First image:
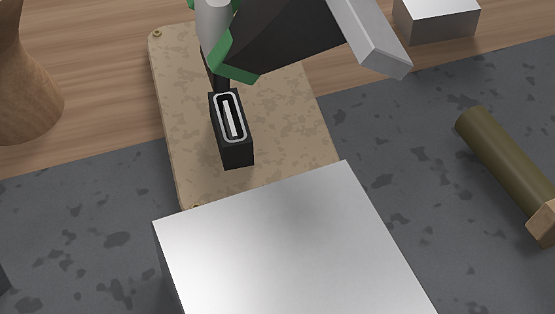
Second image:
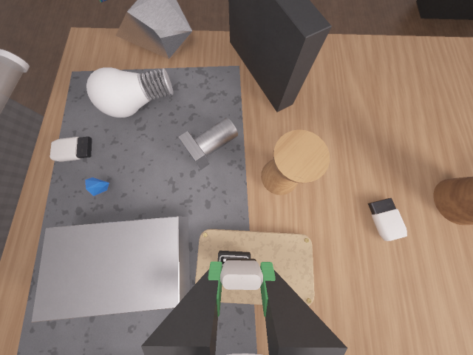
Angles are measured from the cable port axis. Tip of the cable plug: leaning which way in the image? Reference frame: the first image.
Left
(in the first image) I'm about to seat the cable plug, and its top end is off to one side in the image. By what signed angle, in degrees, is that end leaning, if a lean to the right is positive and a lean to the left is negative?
3°
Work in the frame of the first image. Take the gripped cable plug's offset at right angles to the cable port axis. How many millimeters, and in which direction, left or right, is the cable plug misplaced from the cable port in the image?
3.9 mm, left
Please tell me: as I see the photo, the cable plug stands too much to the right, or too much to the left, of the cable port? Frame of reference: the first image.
Too much to the left
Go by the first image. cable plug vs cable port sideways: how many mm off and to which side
3.9 mm, left
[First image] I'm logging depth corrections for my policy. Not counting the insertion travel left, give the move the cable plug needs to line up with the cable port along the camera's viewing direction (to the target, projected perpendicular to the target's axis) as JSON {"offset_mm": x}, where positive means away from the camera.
{"offset_mm": -4.5}
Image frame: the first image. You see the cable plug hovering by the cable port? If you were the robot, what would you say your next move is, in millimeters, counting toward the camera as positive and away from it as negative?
+4.5 mm
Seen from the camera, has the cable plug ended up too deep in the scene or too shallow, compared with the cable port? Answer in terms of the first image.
Too deep
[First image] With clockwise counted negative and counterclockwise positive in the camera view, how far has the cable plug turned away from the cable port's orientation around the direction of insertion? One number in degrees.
+2°
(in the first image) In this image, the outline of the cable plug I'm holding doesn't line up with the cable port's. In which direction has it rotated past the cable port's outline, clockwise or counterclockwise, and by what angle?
Counterclockwise, 2°.
